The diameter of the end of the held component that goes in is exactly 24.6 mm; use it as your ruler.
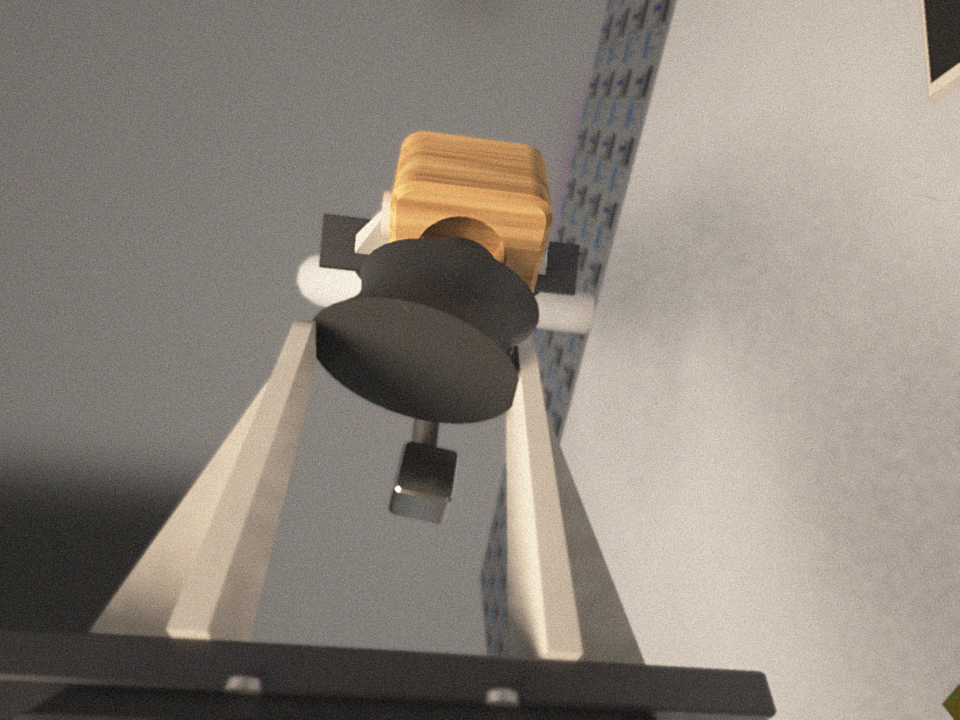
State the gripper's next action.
Swing the held component's rear end 13 degrees right and 10 degrees to the far side, pivoting on its tip. Then slide it straight in.
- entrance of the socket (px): [461, 256]
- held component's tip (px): [460, 275]
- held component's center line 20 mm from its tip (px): [441, 310]
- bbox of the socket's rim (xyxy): [418, 219, 504, 289]
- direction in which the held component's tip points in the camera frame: [0.22, -0.57, 0.79]
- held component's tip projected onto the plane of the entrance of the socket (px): [461, 256]
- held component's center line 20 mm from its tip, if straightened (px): [458, 323]
